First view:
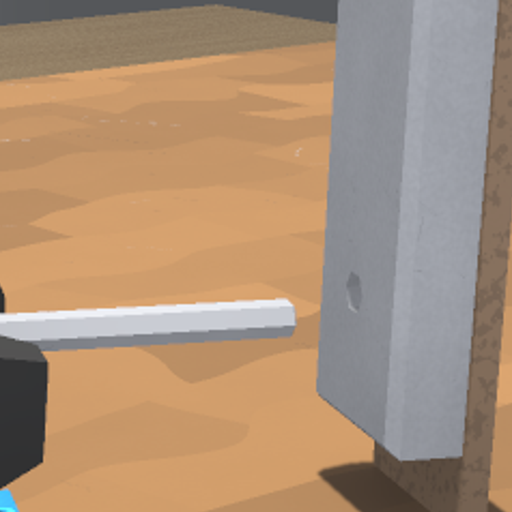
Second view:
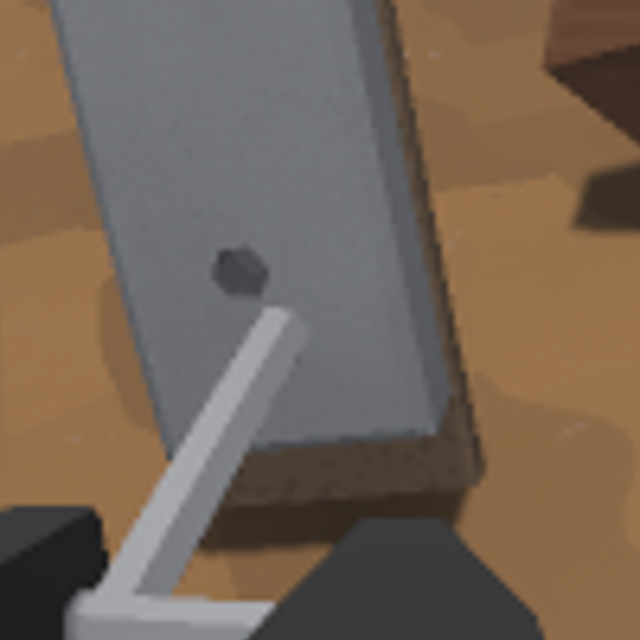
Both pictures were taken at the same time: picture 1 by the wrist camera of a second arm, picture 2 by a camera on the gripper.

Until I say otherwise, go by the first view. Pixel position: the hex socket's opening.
(354, 292)
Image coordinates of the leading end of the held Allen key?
(290, 317)
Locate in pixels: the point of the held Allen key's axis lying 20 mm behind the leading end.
(149, 325)
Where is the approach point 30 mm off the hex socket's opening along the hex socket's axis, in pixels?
(149, 302)
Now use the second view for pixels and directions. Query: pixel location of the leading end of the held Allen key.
(282, 330)
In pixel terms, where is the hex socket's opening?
(240, 274)
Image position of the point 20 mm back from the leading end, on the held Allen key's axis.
(220, 439)
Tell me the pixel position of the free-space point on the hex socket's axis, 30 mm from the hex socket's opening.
(143, 421)
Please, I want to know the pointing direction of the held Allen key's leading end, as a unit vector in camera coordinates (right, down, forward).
[0.01, -0.42, 0.91]
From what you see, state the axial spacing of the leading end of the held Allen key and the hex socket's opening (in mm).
12.1
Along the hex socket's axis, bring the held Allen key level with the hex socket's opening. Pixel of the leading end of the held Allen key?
(313, 276)
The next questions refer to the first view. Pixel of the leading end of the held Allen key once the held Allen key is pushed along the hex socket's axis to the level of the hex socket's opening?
(373, 313)
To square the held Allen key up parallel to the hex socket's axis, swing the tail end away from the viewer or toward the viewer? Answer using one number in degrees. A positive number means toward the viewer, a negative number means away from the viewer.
0.5
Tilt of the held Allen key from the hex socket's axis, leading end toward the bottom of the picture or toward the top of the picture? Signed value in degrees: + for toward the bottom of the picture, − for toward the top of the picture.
-0.2
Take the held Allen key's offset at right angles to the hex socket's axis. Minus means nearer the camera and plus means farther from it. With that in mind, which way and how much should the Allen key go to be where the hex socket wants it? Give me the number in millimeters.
+6.6 mm
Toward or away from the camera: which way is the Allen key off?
Toward the camera
